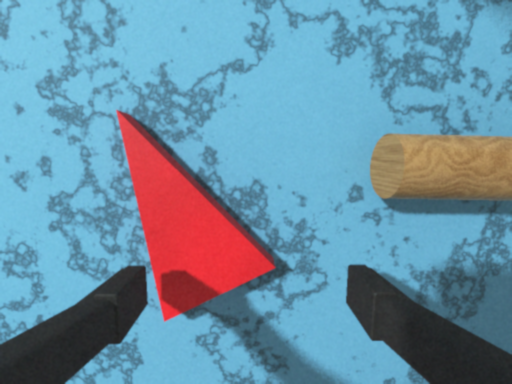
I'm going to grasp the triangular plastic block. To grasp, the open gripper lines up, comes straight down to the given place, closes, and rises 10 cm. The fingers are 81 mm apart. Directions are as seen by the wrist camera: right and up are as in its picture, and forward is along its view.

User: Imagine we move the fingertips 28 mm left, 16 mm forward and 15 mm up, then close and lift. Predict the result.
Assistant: It's held firmly, and lifts cleanly.

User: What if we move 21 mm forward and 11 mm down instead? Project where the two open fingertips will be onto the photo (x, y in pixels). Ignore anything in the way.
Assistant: (165, 291) and (331, 290)
